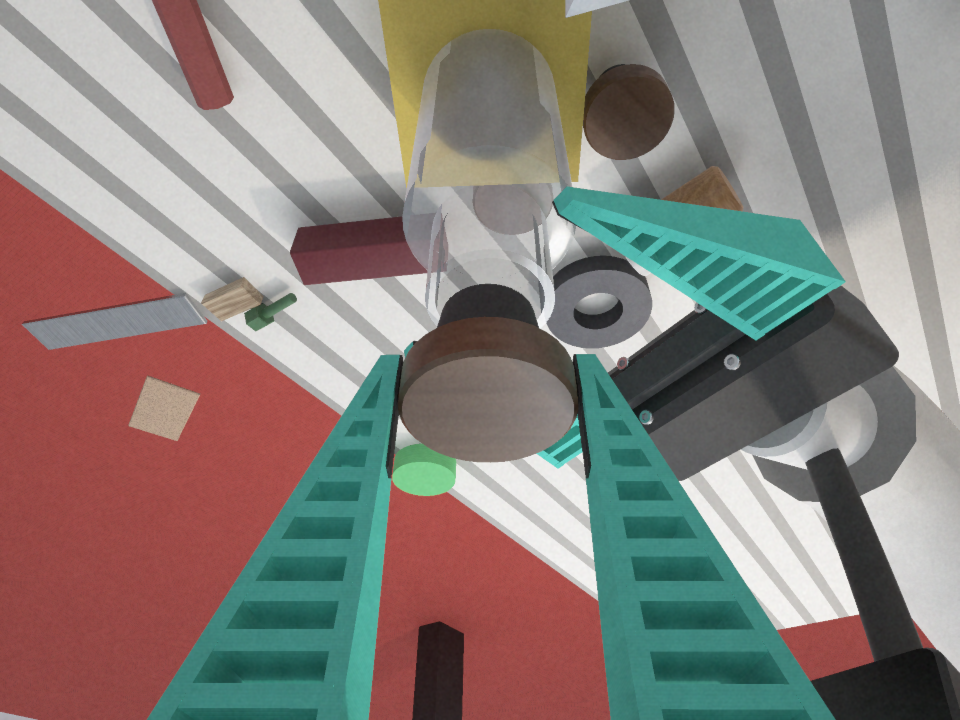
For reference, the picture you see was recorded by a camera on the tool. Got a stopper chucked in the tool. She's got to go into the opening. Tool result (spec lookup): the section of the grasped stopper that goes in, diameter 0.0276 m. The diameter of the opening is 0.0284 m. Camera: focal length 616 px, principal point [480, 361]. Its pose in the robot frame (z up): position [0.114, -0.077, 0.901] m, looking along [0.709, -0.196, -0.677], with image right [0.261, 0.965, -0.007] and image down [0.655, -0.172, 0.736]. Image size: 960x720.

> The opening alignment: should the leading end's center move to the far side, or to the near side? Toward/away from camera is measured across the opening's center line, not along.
far side
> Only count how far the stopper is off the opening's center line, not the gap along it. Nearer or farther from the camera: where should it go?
farther
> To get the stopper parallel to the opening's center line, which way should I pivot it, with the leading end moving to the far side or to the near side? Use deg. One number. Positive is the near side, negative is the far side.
0
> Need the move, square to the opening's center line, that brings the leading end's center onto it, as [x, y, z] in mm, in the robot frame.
[2.3, -0.1, 0.0]
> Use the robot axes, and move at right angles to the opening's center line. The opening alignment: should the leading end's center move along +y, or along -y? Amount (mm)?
-y, 0.1 mm
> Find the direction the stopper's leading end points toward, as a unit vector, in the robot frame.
[0.00, 0.00, -1.00]
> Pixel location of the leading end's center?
[488, 319]
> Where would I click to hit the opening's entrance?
[489, 301]
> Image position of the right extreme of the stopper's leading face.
[534, 319]
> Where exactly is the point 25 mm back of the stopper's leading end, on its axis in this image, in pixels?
[487, 398]
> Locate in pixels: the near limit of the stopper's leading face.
[487, 283]
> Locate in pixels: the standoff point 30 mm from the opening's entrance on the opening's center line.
[490, 390]
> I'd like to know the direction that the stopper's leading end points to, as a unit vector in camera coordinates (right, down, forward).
[0.01, -0.73, 0.68]
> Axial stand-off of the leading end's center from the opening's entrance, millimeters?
9.1 mm
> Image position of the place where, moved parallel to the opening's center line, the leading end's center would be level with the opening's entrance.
[488, 295]
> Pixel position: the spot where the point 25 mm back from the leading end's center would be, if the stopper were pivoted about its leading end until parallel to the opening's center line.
[488, 398]
